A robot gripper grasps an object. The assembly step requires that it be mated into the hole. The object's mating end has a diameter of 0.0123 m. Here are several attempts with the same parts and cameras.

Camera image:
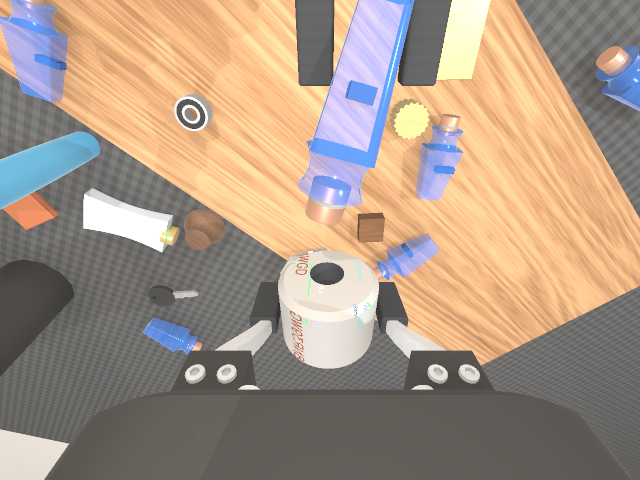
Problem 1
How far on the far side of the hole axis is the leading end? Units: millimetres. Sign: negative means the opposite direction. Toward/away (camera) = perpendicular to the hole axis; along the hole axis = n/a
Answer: 2
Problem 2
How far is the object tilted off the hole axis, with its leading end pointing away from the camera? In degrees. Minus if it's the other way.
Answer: -8
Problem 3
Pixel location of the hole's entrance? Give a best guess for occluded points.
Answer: [327, 273]

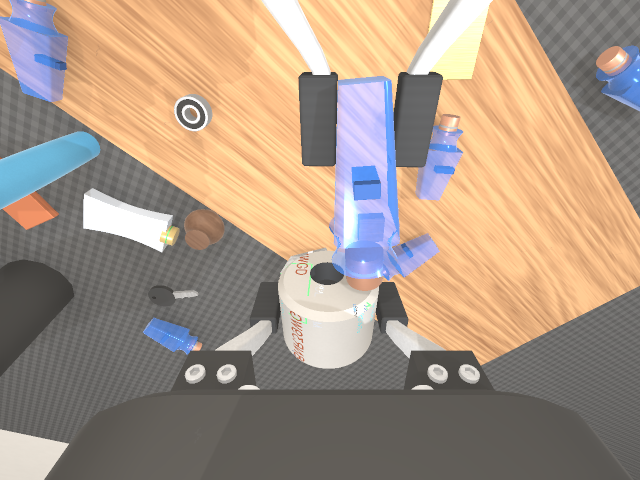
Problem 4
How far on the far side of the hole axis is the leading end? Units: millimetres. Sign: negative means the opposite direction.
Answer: -5
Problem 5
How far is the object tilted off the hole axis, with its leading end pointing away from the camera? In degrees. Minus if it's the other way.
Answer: -3
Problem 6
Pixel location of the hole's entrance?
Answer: [327, 273]

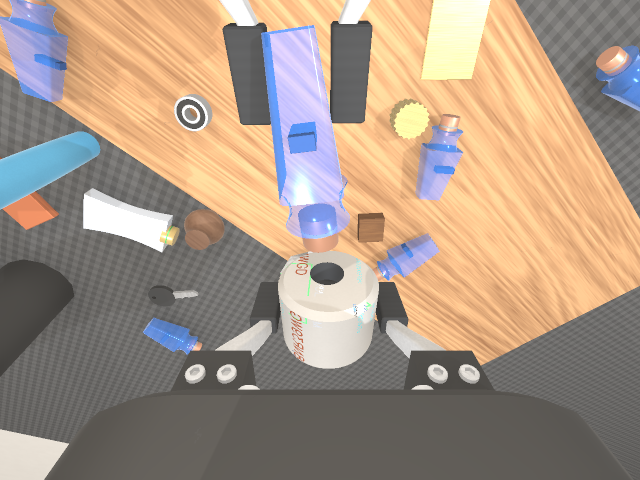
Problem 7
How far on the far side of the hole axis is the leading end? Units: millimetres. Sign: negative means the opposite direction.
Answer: 2
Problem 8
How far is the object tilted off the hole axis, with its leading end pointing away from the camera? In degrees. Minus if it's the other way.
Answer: -1
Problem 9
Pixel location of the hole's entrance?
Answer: [327, 273]

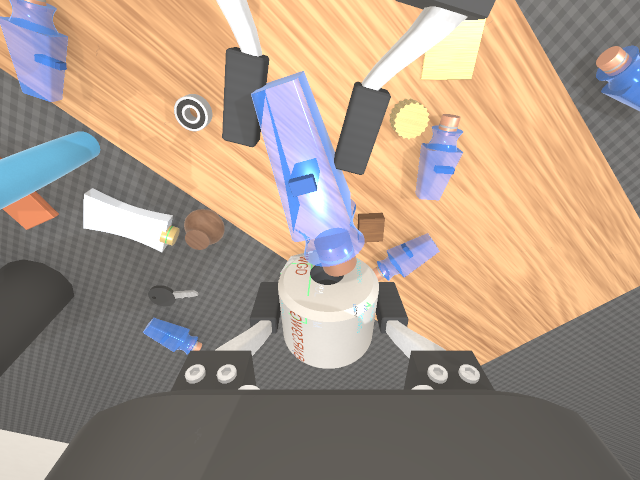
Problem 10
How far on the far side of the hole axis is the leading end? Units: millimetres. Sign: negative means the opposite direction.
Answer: 0
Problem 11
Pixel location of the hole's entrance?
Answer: [327, 273]

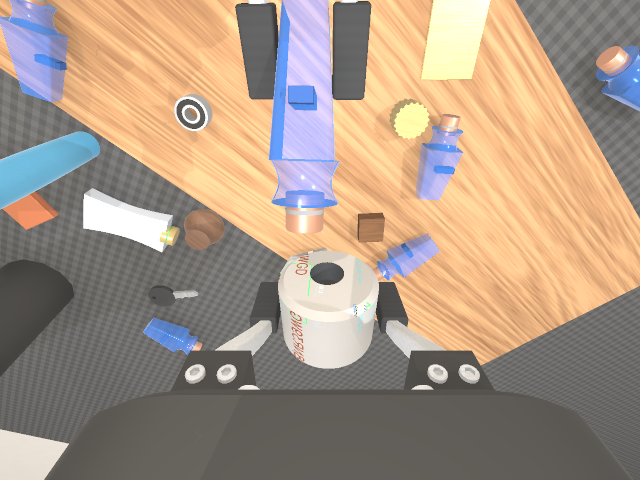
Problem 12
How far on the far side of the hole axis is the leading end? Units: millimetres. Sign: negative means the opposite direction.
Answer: 0
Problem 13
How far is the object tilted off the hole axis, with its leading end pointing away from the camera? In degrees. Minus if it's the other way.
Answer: -19
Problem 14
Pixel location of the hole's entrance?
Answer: [327, 273]

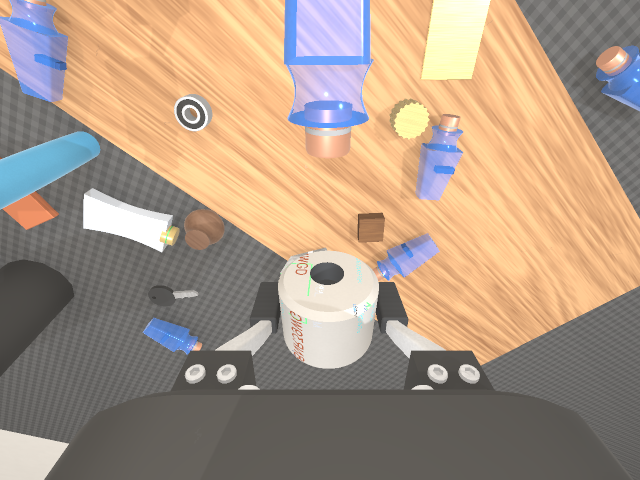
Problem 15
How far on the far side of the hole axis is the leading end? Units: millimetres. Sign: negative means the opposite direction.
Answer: 0
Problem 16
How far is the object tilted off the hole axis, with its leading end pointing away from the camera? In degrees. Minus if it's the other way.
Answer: 0
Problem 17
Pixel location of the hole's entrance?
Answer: [327, 273]

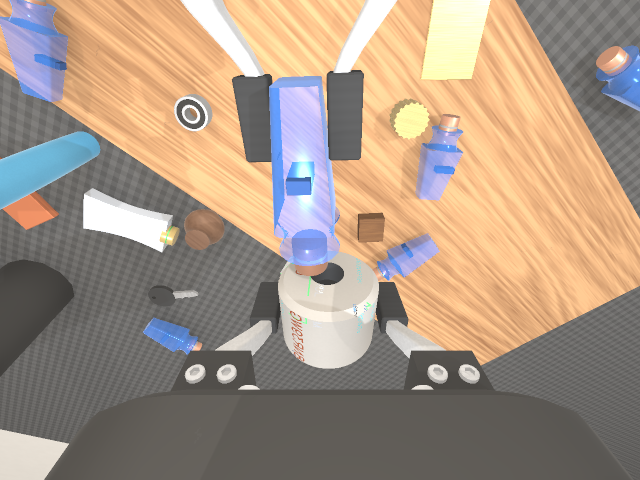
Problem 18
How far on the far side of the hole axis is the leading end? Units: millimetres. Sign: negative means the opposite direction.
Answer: 3
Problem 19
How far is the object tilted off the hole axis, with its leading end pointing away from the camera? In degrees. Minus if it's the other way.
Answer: 1
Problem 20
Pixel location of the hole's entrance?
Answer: [327, 273]
